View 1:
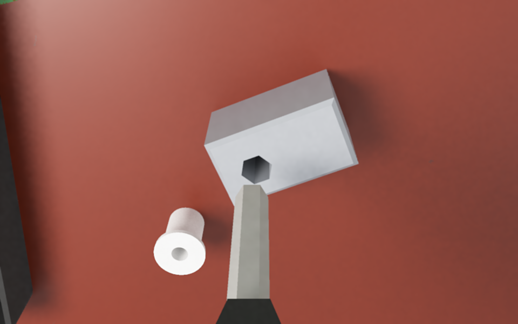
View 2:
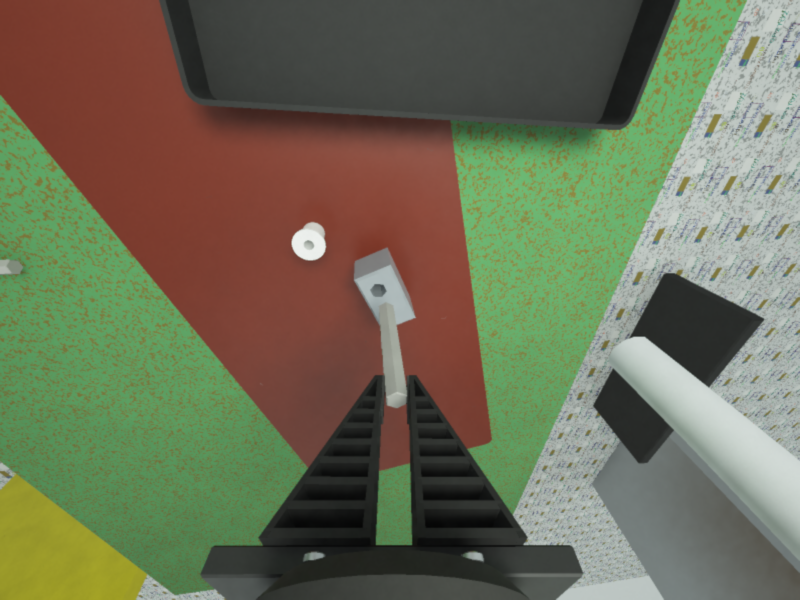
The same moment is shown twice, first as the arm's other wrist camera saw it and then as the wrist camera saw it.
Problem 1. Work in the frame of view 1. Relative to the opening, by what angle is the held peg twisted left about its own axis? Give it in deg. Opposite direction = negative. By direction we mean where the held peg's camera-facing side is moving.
-22.6

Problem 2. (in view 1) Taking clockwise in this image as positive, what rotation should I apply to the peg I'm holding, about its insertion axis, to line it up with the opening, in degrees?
-22.6°

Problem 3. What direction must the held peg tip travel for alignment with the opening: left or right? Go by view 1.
right

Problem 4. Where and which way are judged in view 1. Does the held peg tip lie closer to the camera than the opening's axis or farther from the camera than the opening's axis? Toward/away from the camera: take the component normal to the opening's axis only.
closer

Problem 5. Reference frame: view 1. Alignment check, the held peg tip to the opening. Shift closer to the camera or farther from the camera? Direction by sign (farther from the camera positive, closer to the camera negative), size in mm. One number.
3
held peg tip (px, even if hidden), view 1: (251, 196)
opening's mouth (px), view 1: (256, 169)
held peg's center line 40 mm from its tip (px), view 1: (248, 278)
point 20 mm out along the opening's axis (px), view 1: (255, 199)
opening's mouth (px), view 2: (378, 290)
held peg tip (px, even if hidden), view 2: (386, 308)
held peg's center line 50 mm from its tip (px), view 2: (393, 369)
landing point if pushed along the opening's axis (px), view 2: (383, 289)
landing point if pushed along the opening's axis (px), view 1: (253, 161)
